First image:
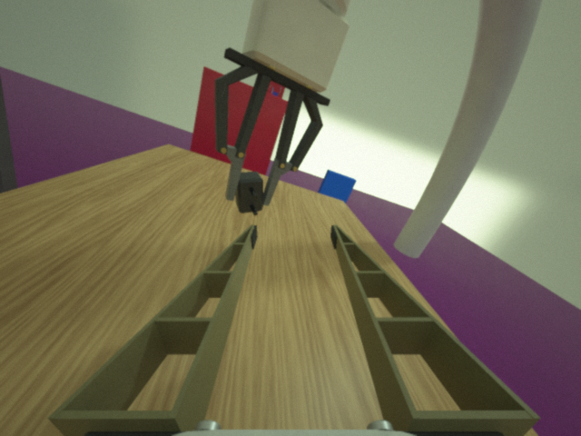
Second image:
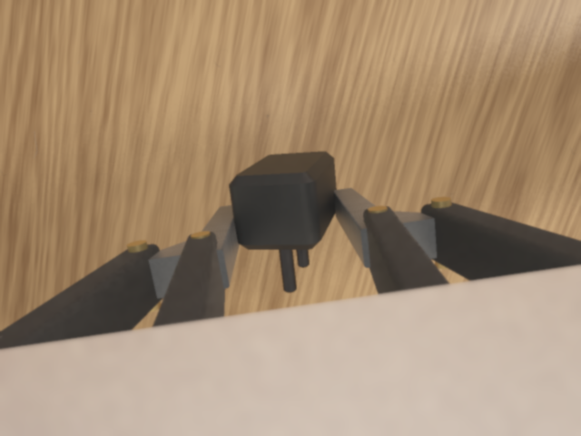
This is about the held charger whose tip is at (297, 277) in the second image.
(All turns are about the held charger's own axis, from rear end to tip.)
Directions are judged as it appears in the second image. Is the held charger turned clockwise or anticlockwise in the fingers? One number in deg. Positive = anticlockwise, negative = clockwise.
-17
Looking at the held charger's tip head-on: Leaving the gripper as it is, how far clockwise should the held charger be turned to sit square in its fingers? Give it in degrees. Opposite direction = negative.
17
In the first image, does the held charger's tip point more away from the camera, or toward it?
Toward
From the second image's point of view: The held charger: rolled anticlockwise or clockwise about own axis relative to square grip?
Clockwise
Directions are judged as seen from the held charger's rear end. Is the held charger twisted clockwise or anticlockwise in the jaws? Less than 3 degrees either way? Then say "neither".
Clockwise
